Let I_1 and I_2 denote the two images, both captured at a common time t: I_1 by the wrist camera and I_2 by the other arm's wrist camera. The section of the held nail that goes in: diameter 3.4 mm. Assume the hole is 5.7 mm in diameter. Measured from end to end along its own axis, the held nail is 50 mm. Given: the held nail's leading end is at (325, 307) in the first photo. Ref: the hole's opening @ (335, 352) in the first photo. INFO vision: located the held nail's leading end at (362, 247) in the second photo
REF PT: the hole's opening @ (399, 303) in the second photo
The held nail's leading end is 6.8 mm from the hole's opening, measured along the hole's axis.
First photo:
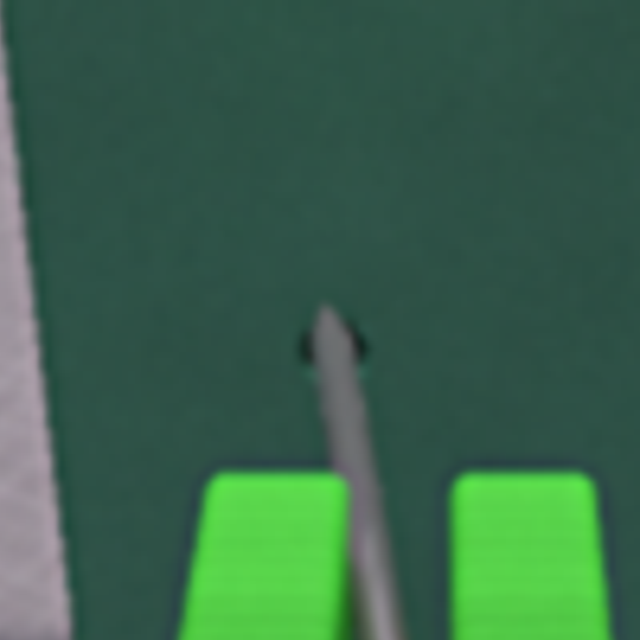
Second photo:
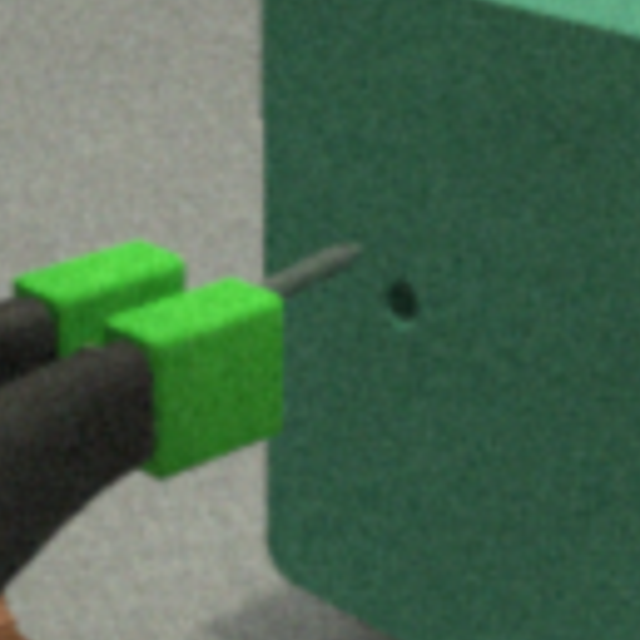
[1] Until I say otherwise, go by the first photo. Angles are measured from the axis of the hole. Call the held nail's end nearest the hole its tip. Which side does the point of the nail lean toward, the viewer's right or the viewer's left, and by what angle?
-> The viewer's left, 9°
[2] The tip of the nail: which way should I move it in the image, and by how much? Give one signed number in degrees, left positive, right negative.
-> -9°
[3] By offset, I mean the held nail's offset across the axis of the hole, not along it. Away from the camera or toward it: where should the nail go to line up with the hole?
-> Away from it
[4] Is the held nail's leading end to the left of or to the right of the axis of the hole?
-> left
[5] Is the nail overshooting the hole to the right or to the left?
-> left
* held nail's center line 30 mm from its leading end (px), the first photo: (365, 544)
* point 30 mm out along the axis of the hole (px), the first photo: (313, 580)
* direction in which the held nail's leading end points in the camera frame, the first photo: [-0.15, -0.45, 0.88]
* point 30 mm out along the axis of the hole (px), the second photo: (229, 365)
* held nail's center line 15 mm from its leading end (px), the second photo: (290, 283)
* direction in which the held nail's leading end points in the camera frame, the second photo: [0.59, -0.37, 0.72]
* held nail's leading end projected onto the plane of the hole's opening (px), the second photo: (399, 235)
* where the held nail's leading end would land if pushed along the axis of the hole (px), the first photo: (329, 264)
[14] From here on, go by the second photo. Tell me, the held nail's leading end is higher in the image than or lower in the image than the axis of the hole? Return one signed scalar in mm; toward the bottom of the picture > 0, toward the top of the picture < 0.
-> -8
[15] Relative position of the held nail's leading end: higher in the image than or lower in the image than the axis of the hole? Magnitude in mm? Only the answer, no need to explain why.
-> higher, 8 mm
